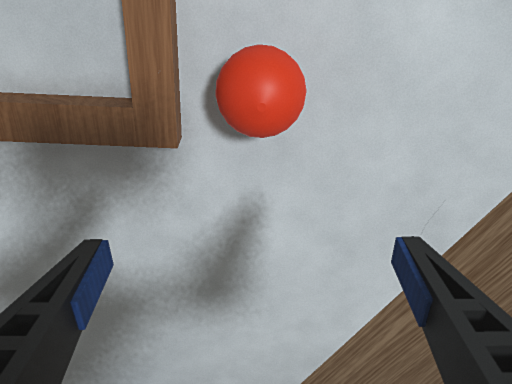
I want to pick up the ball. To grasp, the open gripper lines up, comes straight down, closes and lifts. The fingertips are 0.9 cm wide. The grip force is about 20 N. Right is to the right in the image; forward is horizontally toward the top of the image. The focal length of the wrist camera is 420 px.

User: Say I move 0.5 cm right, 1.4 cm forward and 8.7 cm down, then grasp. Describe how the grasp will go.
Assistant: It slips out of the fingers as they lift.
